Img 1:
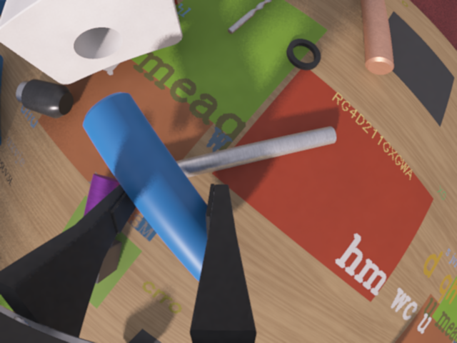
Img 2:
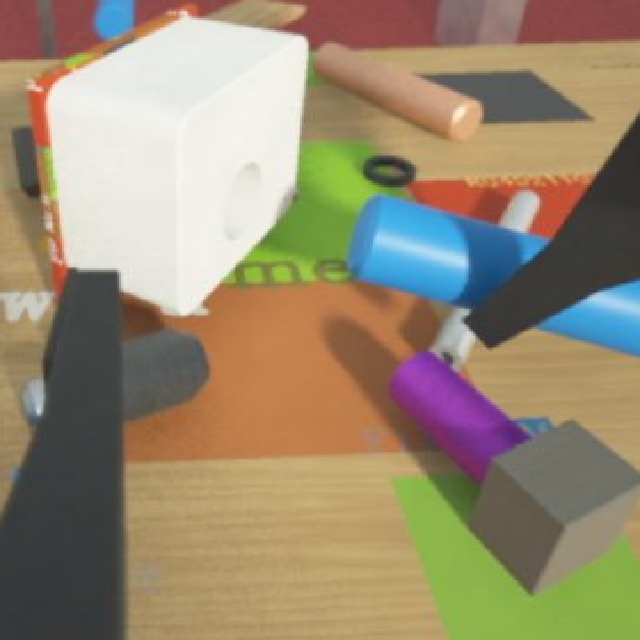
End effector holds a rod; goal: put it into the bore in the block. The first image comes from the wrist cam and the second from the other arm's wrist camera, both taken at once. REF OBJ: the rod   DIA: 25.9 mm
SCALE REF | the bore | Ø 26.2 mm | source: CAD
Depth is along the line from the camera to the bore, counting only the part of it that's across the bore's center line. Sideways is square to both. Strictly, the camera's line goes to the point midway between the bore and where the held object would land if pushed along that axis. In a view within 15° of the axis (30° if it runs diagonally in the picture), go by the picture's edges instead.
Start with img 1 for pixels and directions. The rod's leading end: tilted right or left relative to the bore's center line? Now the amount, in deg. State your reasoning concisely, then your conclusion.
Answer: Leading end at (105, 108)
50 mm back along its center line: (167, 199)
If it were straight, that would be at (126, 219)
The difference has a component of 44.6 px right
At about 2.29 px/mm, that's 44.6 / 2.29 = 19.5 mm
Its rear end leans asin(19.5 / 50) = 23° that way, so its leading end points left
=> left, 23°
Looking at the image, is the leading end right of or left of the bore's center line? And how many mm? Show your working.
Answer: Leading end at (105, 108), bore at (97, 44)
Gap along the axis ≈ 38.0 mm
Pushed straight in, it lands at (100, 43)
Its miss has a component of 2.2 px right
Scale that way ≈ 1.89 px/mm
Offset = 2.2 / 1.89 = 1.2 mm
=> right, 1.2 mm
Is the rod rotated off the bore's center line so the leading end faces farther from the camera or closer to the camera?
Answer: closer
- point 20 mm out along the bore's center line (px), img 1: (99, 75)
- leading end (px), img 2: (359, 234)
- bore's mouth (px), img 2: (242, 201)
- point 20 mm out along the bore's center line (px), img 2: (300, 218)
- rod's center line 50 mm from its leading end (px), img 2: (530, 280)
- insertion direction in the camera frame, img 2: [-0.83, -0.29, 0.47]
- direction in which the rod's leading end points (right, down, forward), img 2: [-0.96, -0.27, 0.09]
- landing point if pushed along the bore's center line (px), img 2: (244, 200)
